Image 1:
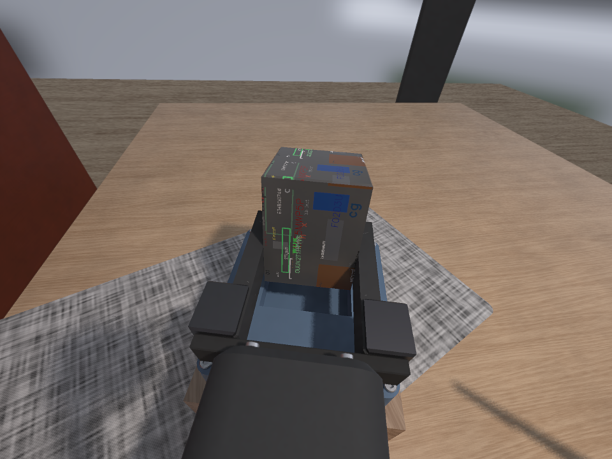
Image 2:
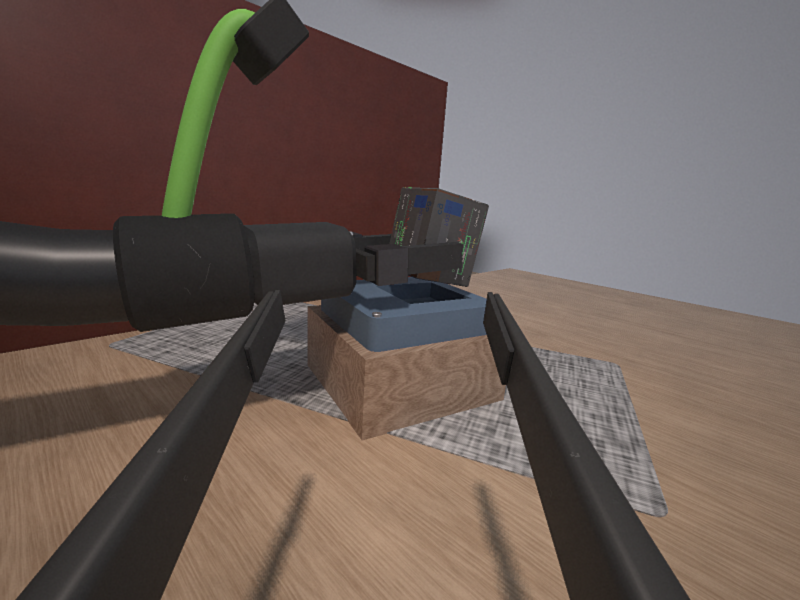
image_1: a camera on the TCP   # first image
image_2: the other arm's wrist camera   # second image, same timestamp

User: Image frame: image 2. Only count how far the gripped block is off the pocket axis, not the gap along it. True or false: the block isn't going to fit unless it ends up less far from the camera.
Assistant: True
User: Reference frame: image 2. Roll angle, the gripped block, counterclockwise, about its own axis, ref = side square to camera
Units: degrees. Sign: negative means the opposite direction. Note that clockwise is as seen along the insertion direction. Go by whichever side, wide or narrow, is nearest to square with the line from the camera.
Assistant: 35
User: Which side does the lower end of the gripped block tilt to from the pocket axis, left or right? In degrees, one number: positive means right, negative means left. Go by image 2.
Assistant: -9
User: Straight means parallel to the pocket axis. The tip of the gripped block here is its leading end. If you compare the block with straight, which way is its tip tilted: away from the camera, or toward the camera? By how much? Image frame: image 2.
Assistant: Toward the camera, 6 degrees
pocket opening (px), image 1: x=309, y=273
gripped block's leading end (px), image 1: x=310, y=259
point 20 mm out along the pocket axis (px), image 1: x=311, y=254
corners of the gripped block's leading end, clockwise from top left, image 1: x=280, y=235, x=345, y=242, x=349, y=290, x=266, y=281
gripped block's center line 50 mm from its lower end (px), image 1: x=316, y=189
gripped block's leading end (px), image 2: x=425, y=276
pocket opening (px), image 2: x=421, y=291
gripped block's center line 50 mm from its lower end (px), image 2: x=439, y=215
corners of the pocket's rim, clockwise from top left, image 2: x=375, y=285, x=431, y=282, x=471, y=298, x=410, y=304
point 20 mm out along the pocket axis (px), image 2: x=423, y=267
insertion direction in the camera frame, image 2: [-0.06, 0.96, 0.26]
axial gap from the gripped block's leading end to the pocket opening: 12.6 mm
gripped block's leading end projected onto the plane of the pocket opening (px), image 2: x=424, y=291
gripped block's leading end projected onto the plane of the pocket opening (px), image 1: x=309, y=271
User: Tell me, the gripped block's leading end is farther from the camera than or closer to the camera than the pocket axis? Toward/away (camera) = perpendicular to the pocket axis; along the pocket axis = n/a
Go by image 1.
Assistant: farther
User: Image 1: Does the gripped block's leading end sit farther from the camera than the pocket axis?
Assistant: yes
